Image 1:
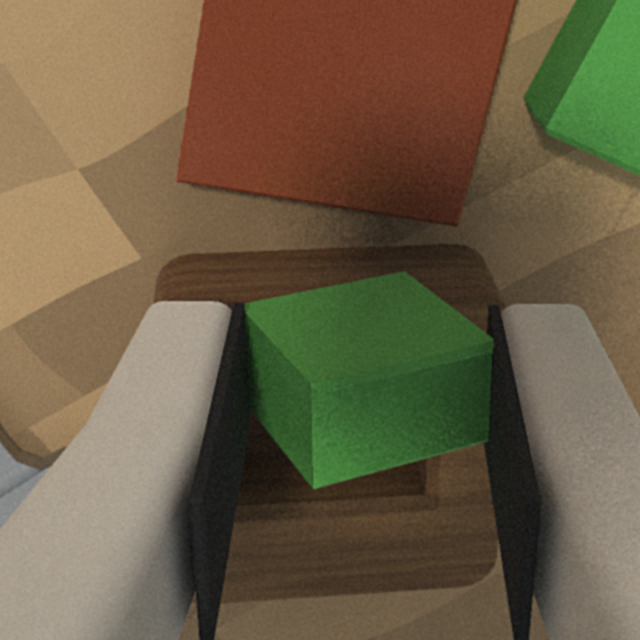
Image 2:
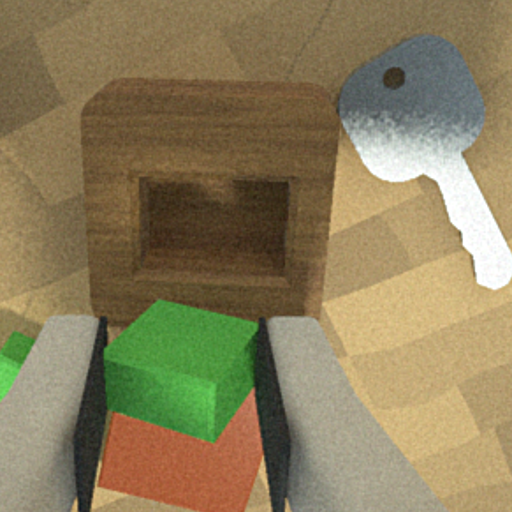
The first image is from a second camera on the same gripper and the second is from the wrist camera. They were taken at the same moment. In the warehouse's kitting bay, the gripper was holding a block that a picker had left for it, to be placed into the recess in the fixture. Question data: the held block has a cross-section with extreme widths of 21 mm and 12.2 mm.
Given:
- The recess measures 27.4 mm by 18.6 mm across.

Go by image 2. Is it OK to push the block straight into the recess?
Not yet. Swing the block's rear end 19.5° right and 4.9° towards the camera, pivoting on its leading end. Shift the block 3.2 mm left and 19.4 mm towards the camera. Then push it straight in.
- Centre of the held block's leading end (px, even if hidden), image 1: [321, 331]
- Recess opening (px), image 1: [324, 448]
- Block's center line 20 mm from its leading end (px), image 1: [400, 408]
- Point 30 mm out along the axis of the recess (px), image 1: [345, 607]
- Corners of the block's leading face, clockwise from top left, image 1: [242, 307], [394, 276], [394, 354], [246, 388]
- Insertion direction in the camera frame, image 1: [-0.11, -0.43, 0.90]
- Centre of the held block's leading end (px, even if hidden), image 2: [210, 337]
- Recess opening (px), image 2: [212, 230]
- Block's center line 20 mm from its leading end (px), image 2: [160, 393]
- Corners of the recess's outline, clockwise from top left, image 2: [137, 178], [290, 184], [283, 280], [139, 272]
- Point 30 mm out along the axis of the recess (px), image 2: [196, 304]
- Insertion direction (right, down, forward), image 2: [0.11, -0.45, 0.89]
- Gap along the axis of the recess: 4.9 mm
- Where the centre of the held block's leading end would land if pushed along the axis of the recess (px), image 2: [212, 324]
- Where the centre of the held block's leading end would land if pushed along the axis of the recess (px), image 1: [318, 313]
